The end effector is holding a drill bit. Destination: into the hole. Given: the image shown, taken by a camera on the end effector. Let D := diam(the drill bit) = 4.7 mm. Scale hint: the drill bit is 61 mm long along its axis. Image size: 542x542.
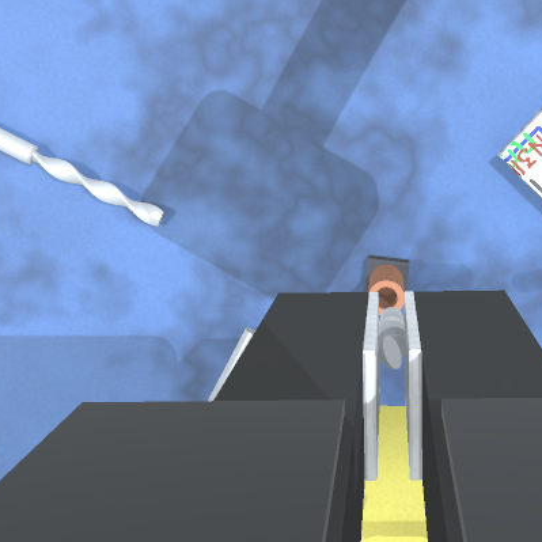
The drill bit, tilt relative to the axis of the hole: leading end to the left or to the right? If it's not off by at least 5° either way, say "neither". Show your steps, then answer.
Leading end at (391, 318)
50 mm back along its center line: (392, 344)
If it were straight, that would be at (392, 400)
The difference has a component of 0.8 px to the left
At about 6.85 px/mm, that's 0.8 / 6.85 = 0.1 mm
Its rear end leans asin(0.1 / 50) = 0° that way
So: neither
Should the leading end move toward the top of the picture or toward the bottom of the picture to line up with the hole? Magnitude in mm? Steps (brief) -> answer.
Leading end at (391, 318), hole at (386, 298)
Gap along the axis ≈ 18.3 mm
Pushed straight in, it lands at (391, 298)
Its miss has a component of 0.1 px toward the bottom of the picture
Scale that way ≈ 4.39 px/mm
Offset = 0.1 / 4.39 = 0.0 mm
So: 0.0 mm
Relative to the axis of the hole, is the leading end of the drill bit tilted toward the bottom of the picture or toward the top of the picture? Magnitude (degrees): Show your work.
Leading end at (391, 318)
50 mm back along its center line: (392, 344)
If it were straight, that would be at (392, 400)
The difference has a component of 55.2 px toward the top of the picture
At about 6.56 px/mm, that's 55.2 / 6.56 = 8.4 mm
Its rear end leans asin(8.4 / 50) = 10° that way, so its leading end points toward the bottom of the picture
So: 10° down
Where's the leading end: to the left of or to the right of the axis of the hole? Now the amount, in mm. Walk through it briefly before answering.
Leading end at (391, 318), hole at (386, 298)
Gap along the axis ≈ 18.3 mm
Pushed straight in, it lands at (391, 298)
Its miss has a component of 5.1 px to the right
Scale that way ≈ 4.5 px/mm
Offset = 5.1 / 4.5 = 1.1 mm
So: 1.1 mm right
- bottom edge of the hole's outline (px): (386, 309)
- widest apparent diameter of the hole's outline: 22 px
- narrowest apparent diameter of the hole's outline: 22 px
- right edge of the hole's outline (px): (397, 298)
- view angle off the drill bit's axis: 4°
